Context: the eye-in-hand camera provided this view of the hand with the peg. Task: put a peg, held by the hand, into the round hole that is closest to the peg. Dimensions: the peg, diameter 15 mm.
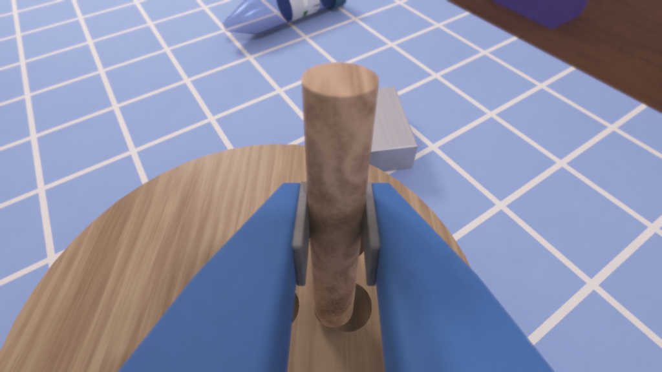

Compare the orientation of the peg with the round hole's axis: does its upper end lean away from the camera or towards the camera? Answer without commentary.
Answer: away
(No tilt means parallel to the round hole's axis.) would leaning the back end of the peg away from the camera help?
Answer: no
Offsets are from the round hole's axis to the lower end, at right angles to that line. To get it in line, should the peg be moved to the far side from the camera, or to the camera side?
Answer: To the far side from the camera, 1.5 mm.
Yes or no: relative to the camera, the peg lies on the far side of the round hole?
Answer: No
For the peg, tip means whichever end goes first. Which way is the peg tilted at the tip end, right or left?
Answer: Left
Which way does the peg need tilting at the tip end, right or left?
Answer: Right
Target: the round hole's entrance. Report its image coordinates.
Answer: (347, 305)
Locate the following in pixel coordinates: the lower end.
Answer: (333, 307)
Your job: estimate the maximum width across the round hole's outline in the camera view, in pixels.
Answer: 50
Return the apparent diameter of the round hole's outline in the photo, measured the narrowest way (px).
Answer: 49
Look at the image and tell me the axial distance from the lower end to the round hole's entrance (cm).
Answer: 0.33
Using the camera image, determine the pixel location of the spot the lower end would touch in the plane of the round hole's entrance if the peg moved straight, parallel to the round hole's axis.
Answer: (333, 310)
